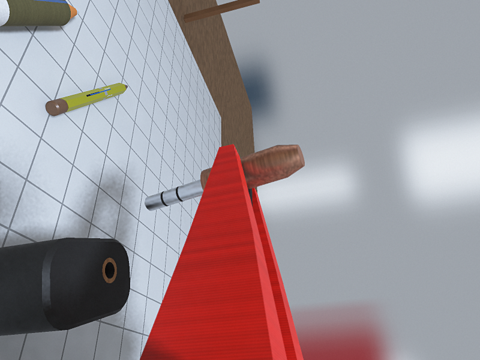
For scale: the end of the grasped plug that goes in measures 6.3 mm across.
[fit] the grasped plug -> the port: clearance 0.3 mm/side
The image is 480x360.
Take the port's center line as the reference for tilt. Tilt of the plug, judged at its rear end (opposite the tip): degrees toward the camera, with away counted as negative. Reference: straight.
10°
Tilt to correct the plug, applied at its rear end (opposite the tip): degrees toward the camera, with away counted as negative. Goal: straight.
-10°
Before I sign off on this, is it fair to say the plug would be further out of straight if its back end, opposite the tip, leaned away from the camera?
No
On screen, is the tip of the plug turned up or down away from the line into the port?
down
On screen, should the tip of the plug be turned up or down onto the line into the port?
up
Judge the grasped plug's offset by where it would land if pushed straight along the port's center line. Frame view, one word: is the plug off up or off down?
up
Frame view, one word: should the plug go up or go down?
down
